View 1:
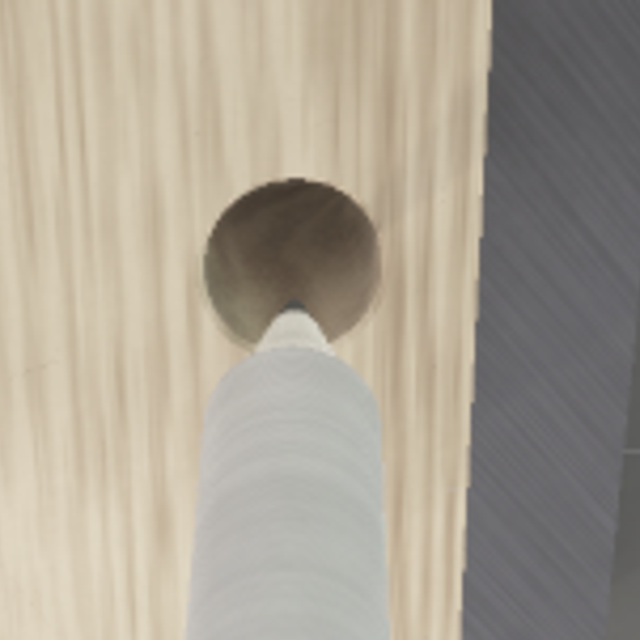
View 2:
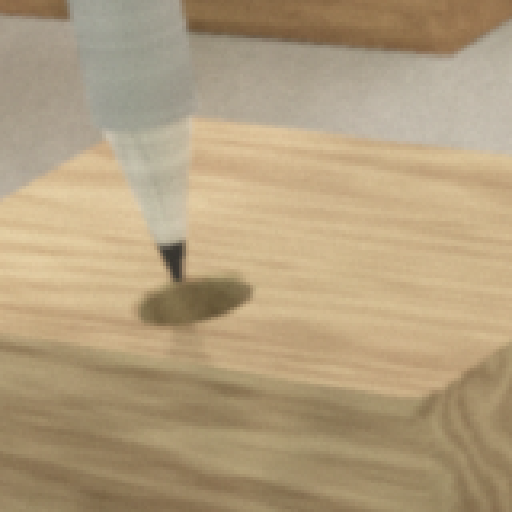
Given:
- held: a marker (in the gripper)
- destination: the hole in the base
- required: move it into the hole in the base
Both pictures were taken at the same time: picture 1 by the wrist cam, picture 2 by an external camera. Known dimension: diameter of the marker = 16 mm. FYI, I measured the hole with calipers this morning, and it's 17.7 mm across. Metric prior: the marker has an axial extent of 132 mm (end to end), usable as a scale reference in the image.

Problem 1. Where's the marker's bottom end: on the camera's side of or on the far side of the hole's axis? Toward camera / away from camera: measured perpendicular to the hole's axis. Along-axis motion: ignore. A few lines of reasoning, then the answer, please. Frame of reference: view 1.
View 1: leading end at (294,306), hole at (293,270)
View 2: leading end at (178,280), hole at (194,298)
Let g be the gap along the axis, d the offset away from view 1's camera, and s the offset to the right in view 1
s ≈ -0.2 mm
In view 1 it looks 3.3 mm out along the axis: 0.4 g + 0.92 d = 3.3
In view 2 it looks 3.2 mm out along the axis: 0.93 g + 0.24 d - 0.28 s = 3.2
Solving: g = 2.8 mm, d = 2.4 mm
Answer: far side
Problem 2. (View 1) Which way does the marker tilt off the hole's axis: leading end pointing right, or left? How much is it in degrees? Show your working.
Leading end at (294,306)
50 mm back along its center line: (288,566)
If it were straight, that would be at (321,568)
The difference has a component of 32.8 px left
At about 12.28 px/mm, that's 32.8 / 12.28 = 2.7 mm
Its rear end leans asin(2.7 / 50) = 3° that way, so its leading end points right
Answer: 3° right
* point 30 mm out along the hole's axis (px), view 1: (307,411)
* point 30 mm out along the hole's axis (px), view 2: (149,110)
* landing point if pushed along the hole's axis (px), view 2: (182,296)
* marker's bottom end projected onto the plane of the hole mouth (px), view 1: (293,294)
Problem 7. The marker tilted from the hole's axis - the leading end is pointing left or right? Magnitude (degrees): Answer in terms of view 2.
2° left
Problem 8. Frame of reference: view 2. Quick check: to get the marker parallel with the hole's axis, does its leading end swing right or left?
right
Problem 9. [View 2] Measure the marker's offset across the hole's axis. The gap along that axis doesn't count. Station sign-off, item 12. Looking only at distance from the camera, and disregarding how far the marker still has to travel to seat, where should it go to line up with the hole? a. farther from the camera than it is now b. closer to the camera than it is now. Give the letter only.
b
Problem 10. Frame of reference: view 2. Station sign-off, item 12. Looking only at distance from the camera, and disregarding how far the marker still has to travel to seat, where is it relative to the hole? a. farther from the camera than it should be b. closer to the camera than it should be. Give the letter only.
a
